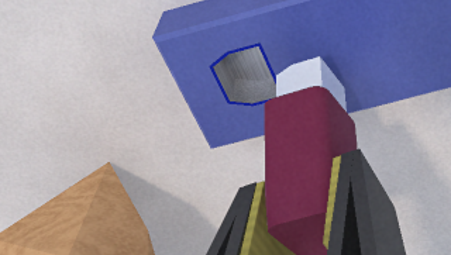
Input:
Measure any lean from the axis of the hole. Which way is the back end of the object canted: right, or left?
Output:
It's canted right.

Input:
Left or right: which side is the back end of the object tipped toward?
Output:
Right

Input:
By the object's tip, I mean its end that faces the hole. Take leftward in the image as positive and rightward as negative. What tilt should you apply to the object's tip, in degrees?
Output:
-9°

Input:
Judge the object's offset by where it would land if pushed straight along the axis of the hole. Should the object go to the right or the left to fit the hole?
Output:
It should go to the left.

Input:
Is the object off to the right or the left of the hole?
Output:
It's off to the right.

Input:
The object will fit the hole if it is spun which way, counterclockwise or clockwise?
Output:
clockwise

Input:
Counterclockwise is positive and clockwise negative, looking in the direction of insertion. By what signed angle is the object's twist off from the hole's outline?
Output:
+4°

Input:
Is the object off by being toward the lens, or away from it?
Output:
Toward the lens, 6 mm.

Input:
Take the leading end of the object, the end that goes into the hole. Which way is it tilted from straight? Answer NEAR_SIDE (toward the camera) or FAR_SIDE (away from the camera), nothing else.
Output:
NEAR_SIDE

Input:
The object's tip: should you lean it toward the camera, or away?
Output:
away

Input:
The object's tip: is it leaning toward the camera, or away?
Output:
toward
